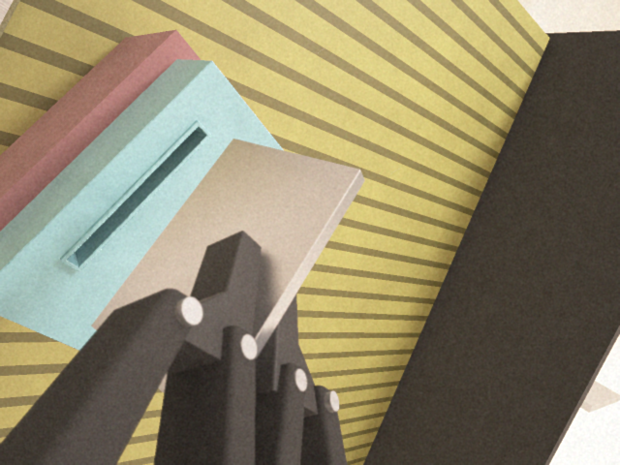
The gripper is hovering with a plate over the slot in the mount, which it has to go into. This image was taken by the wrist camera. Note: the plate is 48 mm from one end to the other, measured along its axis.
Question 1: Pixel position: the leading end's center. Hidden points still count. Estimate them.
(172, 228)

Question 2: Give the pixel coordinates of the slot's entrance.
(140, 195)

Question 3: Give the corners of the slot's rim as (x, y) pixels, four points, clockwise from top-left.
(198, 126), (207, 135), (79, 267), (66, 260)

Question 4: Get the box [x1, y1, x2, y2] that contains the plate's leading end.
[90, 138, 240, 330]

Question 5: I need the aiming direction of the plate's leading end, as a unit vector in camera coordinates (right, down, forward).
[-0.77, -0.30, 0.56]

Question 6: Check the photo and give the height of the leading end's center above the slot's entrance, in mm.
39.8 mm

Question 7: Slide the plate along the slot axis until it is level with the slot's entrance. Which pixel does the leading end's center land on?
(142, 192)

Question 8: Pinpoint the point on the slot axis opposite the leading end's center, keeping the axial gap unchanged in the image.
(169, 231)

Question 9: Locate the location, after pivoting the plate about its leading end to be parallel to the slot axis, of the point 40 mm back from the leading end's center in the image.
(223, 288)

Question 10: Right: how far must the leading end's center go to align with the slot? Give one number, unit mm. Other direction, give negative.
-1.1

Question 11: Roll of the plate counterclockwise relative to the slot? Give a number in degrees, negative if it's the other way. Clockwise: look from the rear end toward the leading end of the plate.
0

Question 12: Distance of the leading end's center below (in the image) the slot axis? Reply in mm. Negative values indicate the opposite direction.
-1.0

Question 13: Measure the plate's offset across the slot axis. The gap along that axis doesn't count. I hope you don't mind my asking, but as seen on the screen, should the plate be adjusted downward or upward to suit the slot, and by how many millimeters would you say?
Downward, 1.0 mm

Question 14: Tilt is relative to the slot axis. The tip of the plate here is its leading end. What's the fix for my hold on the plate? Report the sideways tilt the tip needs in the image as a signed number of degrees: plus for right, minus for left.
17°

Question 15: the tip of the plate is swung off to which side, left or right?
left
